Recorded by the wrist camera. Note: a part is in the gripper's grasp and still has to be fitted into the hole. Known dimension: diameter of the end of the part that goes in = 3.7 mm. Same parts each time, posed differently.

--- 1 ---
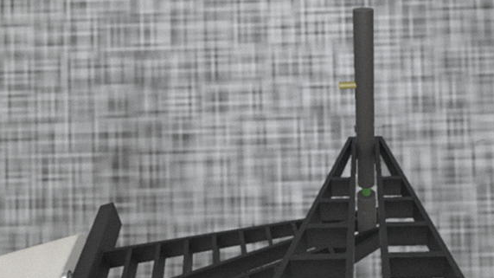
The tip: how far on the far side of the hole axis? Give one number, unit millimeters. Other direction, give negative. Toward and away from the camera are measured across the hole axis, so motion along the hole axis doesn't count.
0.0
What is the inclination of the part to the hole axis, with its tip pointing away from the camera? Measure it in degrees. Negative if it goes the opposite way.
0
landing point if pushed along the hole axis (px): (366, 193)
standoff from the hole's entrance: 0.2 mm

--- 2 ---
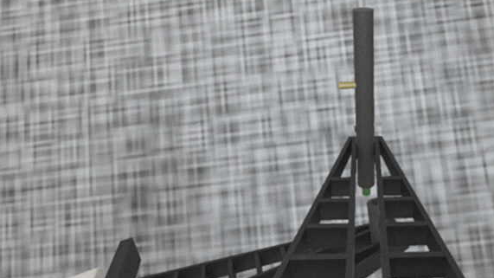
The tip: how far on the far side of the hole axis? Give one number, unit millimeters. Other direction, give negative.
0.4
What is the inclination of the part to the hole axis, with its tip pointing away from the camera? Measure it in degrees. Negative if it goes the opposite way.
7
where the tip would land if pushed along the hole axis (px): (367, 203)
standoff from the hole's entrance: 4.6 mm

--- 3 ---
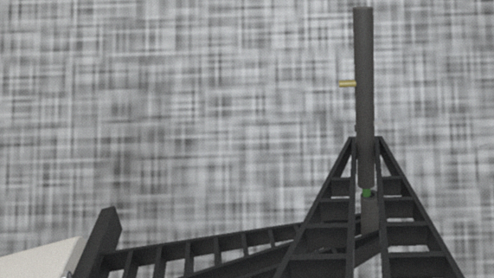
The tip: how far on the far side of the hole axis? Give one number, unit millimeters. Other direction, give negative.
0.0
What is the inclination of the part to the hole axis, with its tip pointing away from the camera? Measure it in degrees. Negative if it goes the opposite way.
0
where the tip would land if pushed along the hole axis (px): (366, 194)
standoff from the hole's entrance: 0.1 mm

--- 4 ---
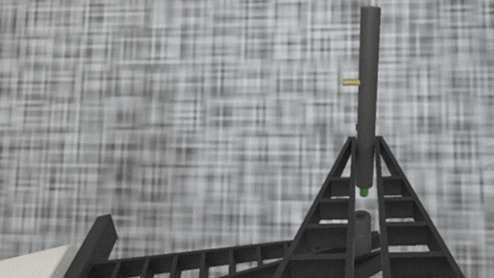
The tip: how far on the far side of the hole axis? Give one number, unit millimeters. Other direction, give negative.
7.8
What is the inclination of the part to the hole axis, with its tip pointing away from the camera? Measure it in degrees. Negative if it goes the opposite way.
0
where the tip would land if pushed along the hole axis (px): (363, 203)
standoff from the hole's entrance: 4.2 mm

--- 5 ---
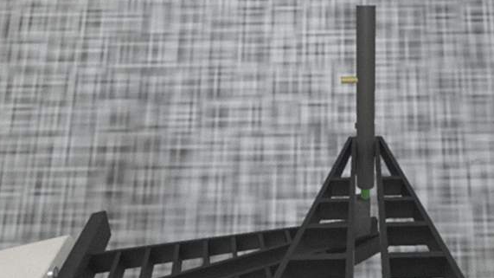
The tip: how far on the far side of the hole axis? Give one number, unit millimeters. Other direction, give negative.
-3.5
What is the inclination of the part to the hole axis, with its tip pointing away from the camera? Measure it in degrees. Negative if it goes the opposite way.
0
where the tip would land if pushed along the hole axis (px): (365, 202)
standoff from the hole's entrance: 2.5 mm

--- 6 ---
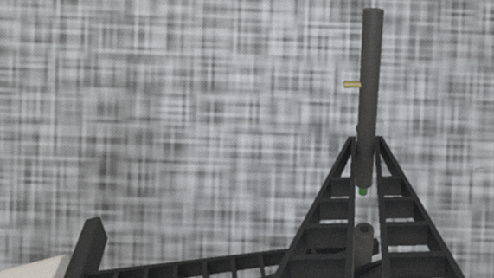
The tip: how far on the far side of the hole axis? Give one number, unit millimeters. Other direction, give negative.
8.7
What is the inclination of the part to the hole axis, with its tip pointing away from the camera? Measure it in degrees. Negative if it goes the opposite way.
-2
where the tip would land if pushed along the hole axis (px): (361, 213)
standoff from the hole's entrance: 10.8 mm

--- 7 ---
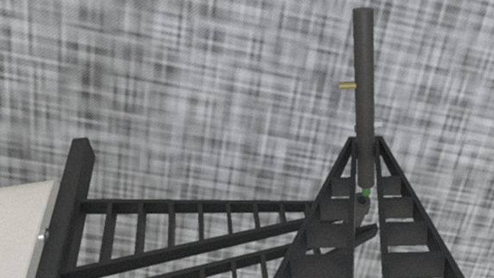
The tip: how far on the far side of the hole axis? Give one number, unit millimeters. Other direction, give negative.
1.6
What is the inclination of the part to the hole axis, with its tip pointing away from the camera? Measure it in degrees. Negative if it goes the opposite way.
-13
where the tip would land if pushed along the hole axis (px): (364, 197)
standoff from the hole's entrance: 3.2 mm
